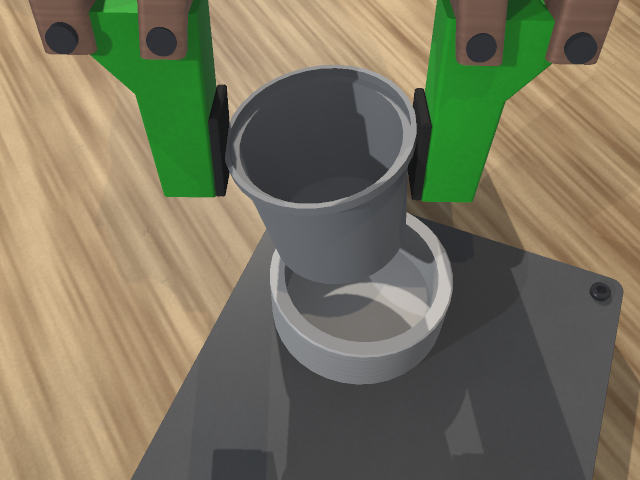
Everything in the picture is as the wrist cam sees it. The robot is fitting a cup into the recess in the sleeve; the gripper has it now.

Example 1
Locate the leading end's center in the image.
[339, 227]
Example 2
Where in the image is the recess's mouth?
[361, 272]
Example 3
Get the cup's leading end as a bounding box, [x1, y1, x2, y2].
[274, 176, 405, 283]
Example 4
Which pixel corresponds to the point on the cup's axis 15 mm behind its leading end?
[329, 183]
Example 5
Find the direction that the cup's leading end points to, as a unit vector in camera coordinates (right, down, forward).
[0.15, 0.57, 0.81]
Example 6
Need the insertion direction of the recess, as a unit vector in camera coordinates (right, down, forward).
[-0.01, 0.56, 0.83]
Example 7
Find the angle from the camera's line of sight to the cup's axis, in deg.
37 degrees
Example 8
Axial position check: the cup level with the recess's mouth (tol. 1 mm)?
No
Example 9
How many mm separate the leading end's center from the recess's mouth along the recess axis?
7.4 mm
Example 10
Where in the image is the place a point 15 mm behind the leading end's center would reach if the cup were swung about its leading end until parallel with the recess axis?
[342, 183]
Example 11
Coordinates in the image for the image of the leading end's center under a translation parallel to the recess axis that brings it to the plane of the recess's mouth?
[338, 245]
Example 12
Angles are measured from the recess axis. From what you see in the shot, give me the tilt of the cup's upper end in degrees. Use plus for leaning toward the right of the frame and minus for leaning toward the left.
-9°
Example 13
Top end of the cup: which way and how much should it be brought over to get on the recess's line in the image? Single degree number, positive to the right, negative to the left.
9°
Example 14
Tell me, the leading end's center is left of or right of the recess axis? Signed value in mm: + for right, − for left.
-5.7
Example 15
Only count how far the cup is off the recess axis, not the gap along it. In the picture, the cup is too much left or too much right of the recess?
Too much left
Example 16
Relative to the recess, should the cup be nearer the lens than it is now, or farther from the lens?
Nearer
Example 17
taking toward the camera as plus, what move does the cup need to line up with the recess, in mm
+6.3 mm
